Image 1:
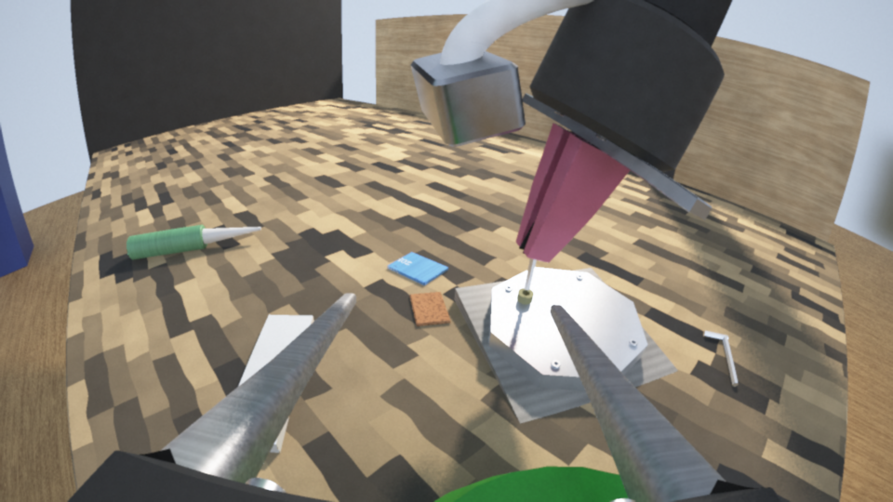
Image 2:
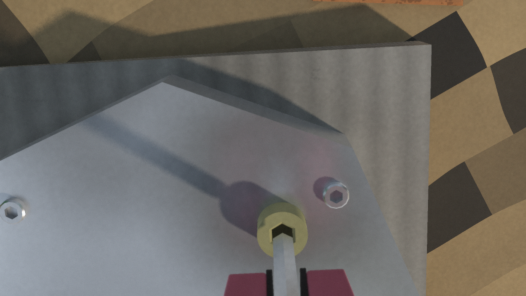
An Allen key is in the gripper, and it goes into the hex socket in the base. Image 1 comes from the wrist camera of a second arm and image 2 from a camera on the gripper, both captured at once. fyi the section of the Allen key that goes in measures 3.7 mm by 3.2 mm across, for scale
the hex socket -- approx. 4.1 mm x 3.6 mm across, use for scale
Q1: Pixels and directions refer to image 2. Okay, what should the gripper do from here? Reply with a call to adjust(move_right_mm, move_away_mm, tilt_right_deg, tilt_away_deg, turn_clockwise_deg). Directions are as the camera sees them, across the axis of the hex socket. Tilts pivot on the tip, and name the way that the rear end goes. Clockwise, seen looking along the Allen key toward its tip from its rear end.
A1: adjust(0.0, 0.0, 0, 0, 0)

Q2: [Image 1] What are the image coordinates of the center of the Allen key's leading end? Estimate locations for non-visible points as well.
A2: [527, 288]

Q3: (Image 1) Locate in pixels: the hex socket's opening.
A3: [526, 292]

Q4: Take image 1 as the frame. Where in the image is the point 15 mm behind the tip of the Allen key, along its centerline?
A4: [532, 265]

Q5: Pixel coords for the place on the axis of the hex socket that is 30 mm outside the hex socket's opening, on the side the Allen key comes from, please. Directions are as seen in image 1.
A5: [536, 244]

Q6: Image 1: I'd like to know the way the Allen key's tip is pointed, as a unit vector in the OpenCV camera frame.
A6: [-0.06, 0.82, 0.56]

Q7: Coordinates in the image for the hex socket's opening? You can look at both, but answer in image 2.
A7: [282, 235]

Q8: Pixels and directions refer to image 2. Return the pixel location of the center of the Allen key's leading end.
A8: [282, 242]

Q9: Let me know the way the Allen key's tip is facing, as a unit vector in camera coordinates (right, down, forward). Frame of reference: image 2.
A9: [0.00, -0.26, 0.97]

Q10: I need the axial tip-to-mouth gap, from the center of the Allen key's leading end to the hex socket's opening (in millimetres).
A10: 3.0 mm

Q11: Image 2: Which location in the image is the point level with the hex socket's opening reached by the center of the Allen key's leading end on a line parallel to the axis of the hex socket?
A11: [282, 235]

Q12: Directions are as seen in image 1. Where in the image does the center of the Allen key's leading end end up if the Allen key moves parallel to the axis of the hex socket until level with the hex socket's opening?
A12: [526, 292]
